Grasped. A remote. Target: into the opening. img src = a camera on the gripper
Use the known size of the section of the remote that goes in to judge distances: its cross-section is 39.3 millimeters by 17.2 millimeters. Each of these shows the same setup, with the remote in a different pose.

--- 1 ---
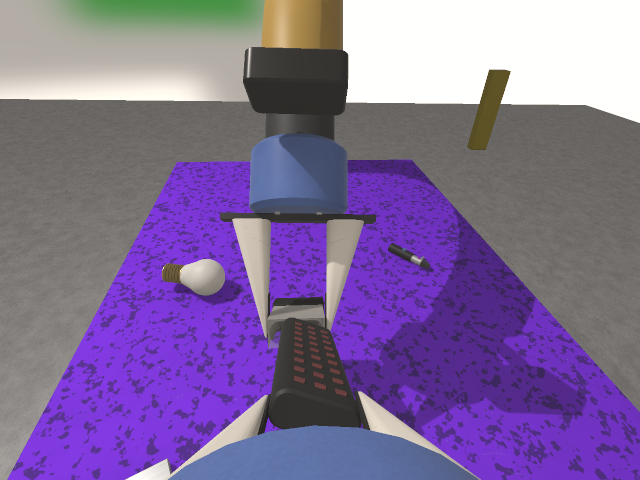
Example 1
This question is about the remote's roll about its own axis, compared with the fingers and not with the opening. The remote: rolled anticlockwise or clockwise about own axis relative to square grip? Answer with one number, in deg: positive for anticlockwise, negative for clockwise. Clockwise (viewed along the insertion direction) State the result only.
-20
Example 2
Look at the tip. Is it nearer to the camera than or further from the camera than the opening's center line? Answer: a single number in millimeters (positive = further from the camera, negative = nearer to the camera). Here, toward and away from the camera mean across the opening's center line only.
-1
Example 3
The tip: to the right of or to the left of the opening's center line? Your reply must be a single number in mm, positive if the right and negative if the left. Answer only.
8
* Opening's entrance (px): [296, 333]

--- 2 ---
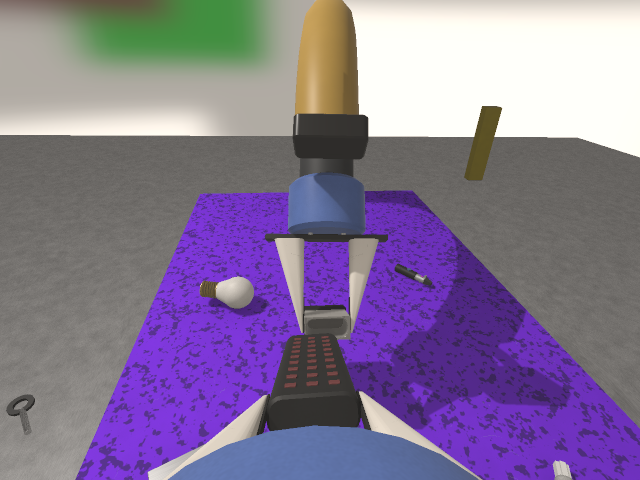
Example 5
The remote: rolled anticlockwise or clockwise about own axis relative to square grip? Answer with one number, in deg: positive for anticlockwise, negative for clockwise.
2
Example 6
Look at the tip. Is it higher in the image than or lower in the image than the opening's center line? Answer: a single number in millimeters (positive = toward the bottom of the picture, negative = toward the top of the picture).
0
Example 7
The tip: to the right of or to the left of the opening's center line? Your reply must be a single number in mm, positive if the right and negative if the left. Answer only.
-15
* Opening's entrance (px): [327, 328]

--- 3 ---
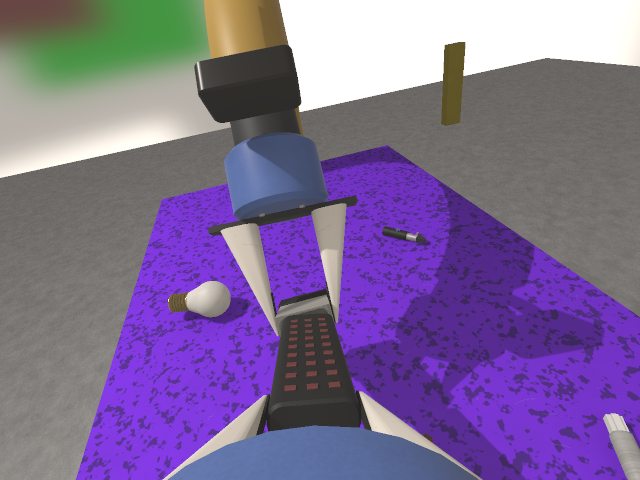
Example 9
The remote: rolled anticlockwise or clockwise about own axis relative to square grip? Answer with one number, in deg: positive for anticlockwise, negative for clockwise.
2
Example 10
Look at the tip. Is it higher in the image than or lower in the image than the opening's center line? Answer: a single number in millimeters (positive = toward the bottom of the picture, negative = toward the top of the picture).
-1
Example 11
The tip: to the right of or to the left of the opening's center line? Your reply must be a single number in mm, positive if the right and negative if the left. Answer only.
2
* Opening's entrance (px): [305, 324]
